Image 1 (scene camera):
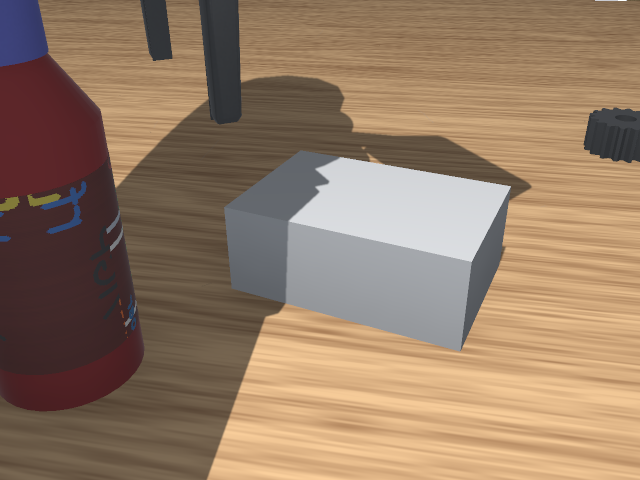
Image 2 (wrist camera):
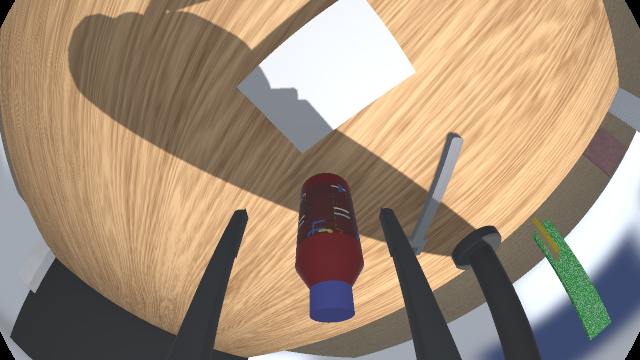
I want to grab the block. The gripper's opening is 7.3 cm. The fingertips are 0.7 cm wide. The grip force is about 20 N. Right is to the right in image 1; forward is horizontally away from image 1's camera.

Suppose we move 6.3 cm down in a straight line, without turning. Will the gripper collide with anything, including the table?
No
